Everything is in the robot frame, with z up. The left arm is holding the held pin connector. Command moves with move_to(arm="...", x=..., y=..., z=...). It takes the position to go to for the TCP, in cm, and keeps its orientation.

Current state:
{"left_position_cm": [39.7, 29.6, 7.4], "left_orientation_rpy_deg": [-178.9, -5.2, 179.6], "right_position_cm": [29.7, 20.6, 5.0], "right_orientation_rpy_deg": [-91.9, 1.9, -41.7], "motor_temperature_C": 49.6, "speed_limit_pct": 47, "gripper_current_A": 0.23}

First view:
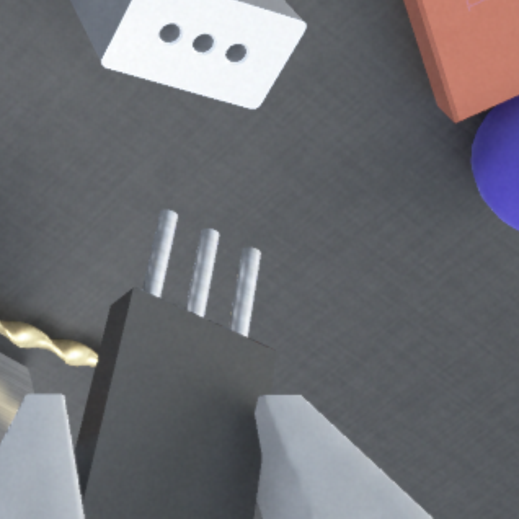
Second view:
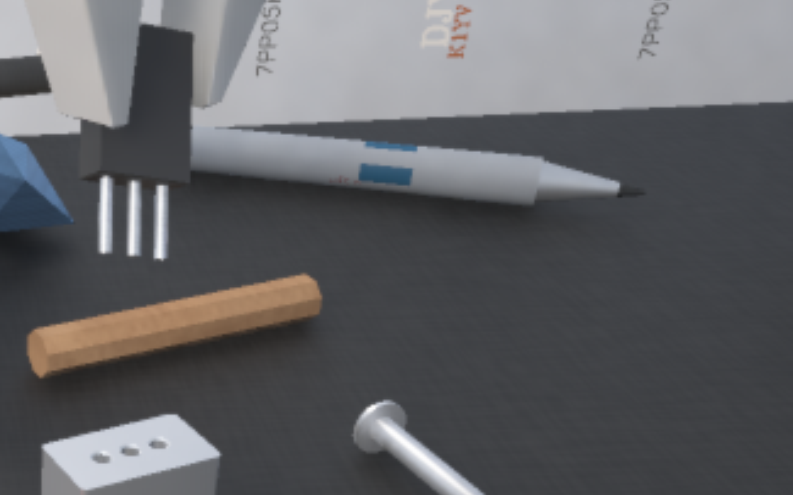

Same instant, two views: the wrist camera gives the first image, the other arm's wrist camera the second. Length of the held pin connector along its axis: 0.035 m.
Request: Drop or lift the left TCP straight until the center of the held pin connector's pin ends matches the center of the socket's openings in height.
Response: move_to(arm="left", x=39.7, y=29.6, z=4.6)
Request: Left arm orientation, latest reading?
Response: [-178.9, -5.2, 179.6]
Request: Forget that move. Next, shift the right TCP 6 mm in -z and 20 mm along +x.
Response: move_to(arm="right", x=31.7, y=20.6, z=4.4)
